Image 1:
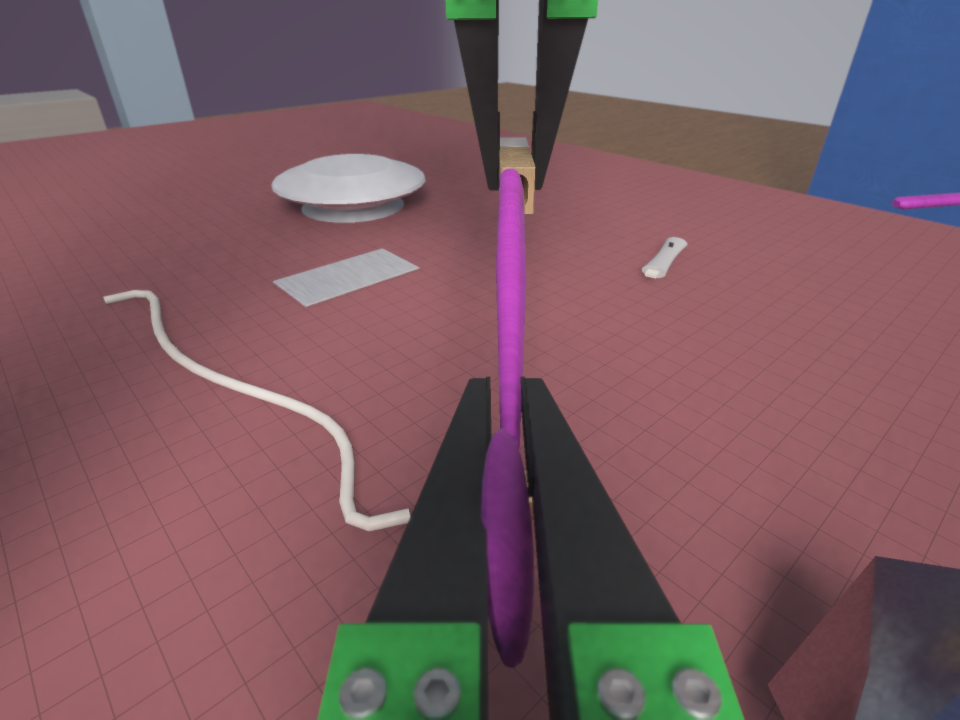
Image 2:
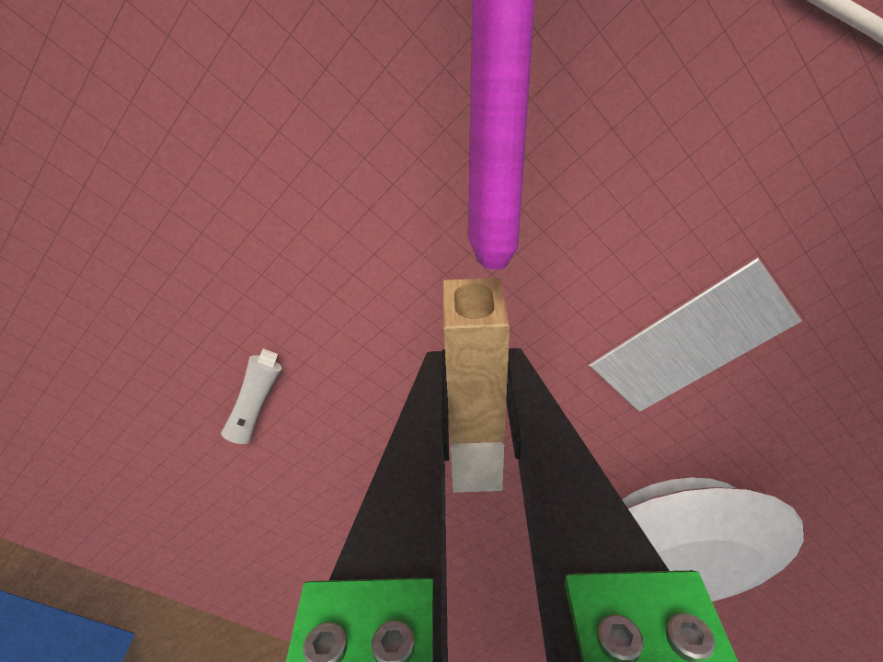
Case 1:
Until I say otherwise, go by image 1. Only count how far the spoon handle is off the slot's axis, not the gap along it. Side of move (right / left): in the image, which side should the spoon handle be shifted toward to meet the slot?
Right

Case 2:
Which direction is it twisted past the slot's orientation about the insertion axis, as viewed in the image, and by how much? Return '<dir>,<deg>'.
counterclockwise,16

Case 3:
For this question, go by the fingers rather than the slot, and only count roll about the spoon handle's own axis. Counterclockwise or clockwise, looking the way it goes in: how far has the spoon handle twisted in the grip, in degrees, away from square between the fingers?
counterclockwise, 16 degrees

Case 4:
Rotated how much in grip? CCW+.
+16°

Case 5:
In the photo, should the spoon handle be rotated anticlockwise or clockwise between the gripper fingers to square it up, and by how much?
It should be rotated 16° clockwise between the fingers.

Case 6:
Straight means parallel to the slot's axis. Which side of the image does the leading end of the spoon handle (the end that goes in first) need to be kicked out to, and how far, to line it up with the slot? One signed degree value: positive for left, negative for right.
4°

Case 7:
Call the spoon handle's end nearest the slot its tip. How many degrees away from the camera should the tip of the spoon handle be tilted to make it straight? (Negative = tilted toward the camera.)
9°

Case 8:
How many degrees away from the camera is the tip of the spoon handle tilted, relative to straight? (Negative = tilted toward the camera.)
-9°

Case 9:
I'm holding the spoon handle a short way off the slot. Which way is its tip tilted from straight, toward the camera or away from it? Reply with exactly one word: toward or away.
toward

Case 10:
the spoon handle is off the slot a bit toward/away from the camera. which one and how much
toward, 8.6 mm
